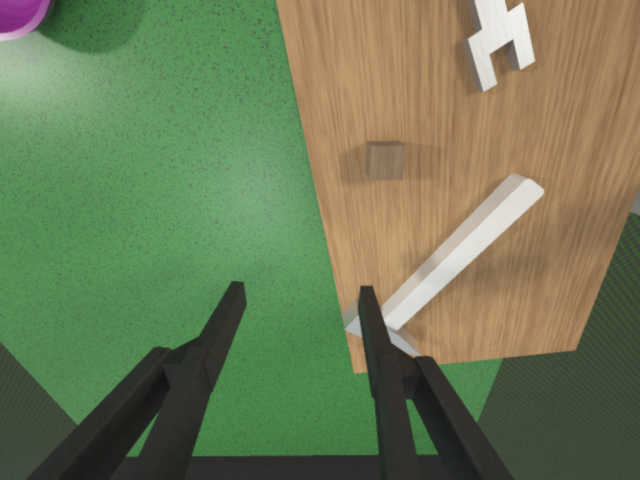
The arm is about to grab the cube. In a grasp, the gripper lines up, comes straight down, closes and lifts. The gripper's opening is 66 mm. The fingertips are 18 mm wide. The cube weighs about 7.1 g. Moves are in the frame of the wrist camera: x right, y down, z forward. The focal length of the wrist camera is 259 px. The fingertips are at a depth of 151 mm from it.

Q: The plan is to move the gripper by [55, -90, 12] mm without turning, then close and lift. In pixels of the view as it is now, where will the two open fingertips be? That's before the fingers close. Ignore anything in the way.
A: [338, 146] and [442, 149]

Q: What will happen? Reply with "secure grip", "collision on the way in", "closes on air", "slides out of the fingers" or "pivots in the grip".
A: closes on air

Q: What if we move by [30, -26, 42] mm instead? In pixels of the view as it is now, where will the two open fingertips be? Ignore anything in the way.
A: [302, 247] and [391, 250]

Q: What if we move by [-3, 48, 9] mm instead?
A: [244, 367] and [351, 371]
